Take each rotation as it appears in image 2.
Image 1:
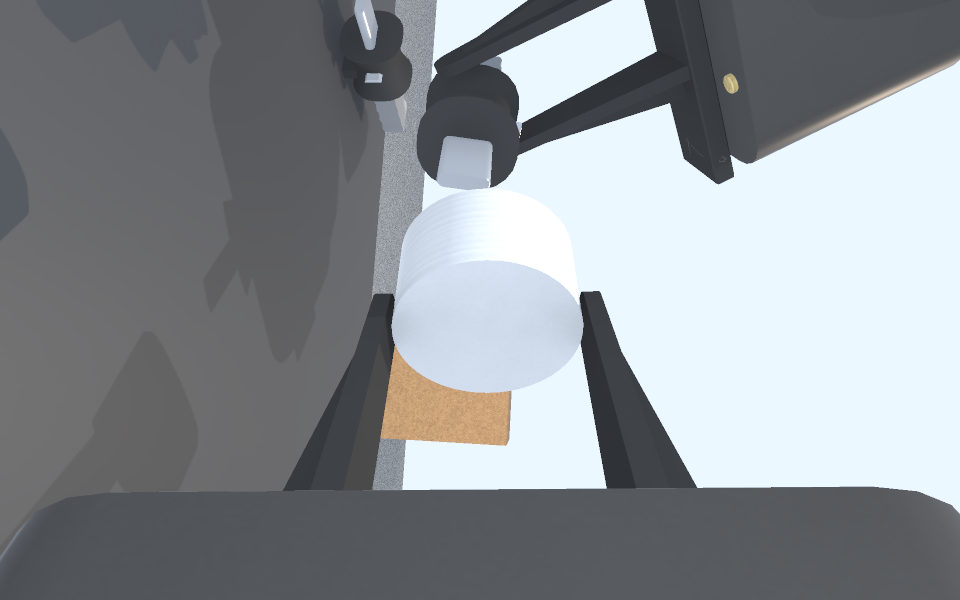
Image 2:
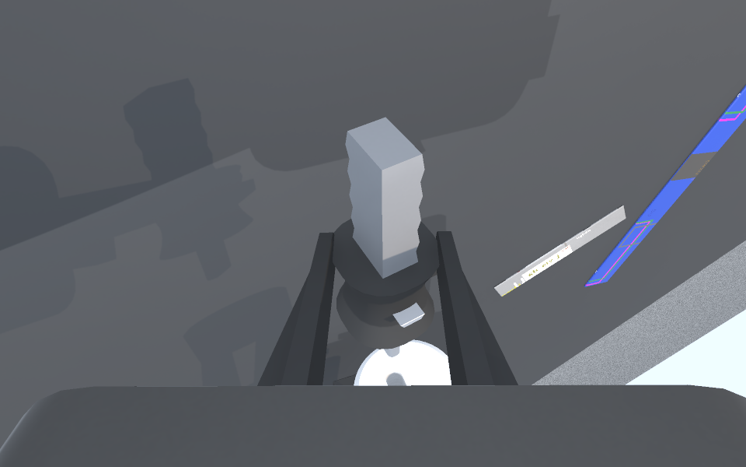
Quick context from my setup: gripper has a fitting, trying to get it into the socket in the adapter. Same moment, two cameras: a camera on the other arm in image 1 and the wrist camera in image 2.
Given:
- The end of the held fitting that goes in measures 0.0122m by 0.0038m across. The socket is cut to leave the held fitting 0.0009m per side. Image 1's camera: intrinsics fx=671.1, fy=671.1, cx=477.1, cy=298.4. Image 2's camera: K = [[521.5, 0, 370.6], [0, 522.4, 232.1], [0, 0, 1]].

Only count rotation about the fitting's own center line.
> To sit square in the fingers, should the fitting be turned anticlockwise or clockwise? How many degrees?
30° clockwise
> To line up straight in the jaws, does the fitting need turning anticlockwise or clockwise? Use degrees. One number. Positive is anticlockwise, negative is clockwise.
-30
